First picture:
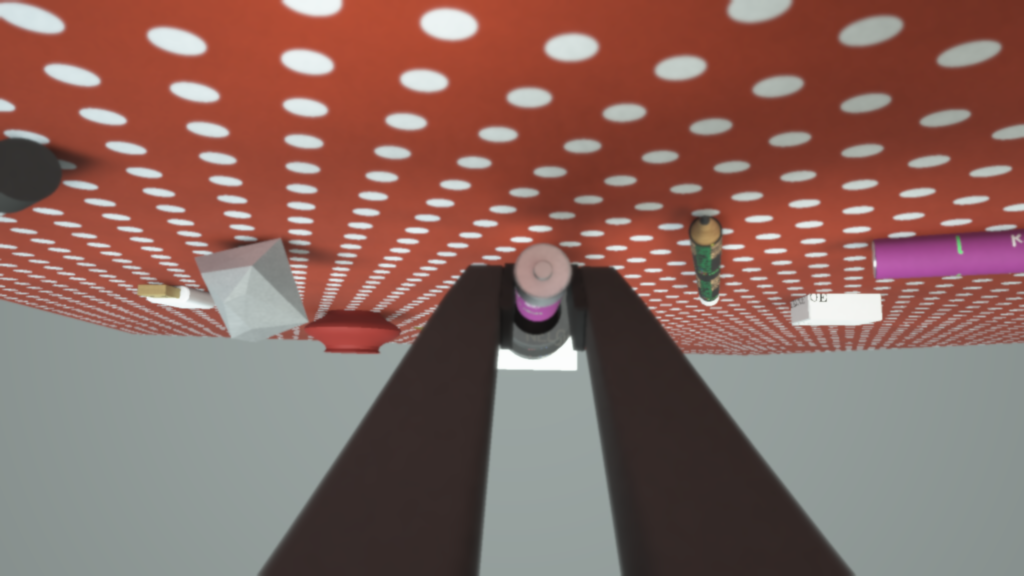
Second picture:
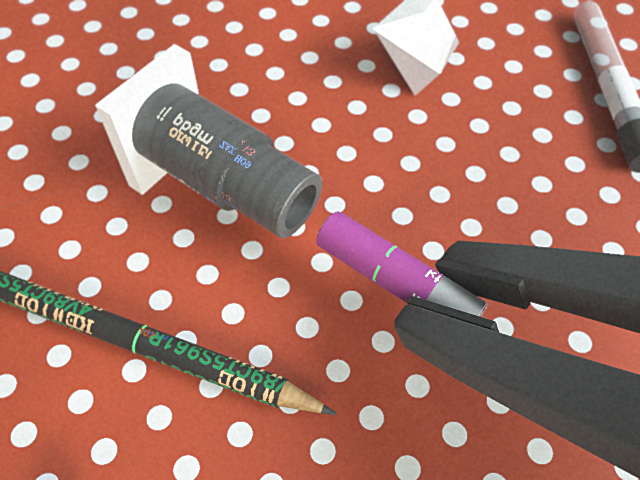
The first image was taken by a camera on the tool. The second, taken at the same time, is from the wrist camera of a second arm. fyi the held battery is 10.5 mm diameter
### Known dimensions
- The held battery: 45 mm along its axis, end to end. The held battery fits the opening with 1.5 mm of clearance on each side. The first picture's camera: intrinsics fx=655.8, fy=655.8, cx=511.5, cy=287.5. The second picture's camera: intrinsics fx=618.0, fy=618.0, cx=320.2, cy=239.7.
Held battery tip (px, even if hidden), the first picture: (537, 300)
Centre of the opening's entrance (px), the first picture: (535, 309)
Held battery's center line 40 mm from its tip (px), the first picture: (542, 274)
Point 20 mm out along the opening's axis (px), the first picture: (537, 300)
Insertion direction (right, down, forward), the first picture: [0.02, 0.14, 0.99]
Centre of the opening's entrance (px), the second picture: (300, 207)
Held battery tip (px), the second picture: (327, 227)
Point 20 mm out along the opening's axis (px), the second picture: (363, 246)
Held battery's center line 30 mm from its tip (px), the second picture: (426, 290)
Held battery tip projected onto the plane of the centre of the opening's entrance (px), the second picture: (300, 210)
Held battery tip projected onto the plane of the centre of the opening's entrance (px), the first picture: (536, 304)

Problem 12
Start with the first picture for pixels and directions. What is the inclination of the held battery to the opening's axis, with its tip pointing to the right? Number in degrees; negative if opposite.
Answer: -0.1

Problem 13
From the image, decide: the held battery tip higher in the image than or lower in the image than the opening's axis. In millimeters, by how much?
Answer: Higher, 1 mm

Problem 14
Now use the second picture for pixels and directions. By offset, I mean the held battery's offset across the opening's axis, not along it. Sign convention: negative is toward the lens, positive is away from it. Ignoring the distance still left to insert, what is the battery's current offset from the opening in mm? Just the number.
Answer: 1

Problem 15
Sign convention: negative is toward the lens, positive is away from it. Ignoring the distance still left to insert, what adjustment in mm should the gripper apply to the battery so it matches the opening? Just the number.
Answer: -1
